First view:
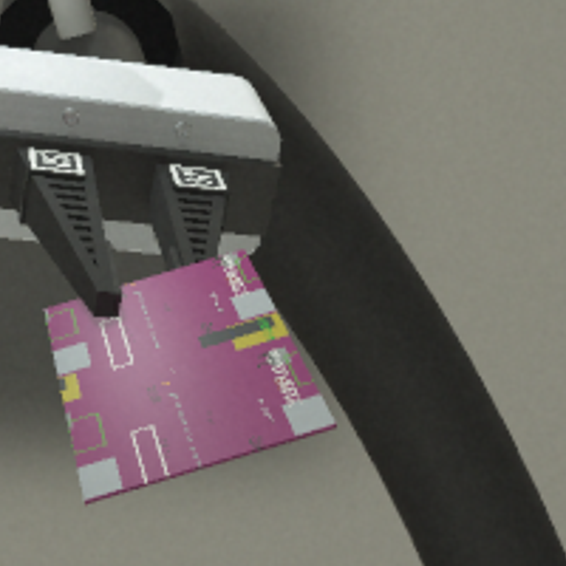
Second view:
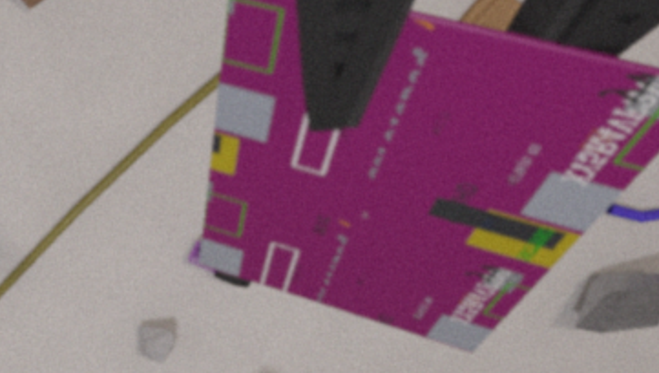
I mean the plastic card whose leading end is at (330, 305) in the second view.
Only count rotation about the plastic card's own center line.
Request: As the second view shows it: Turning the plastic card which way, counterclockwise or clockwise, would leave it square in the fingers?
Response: counterclockwise
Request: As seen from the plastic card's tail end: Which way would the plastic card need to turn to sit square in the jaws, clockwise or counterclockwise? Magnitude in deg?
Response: 24° counterclockwise
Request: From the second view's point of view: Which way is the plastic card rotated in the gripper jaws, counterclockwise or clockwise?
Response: clockwise
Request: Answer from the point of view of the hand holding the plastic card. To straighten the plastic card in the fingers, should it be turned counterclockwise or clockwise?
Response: counterclockwise
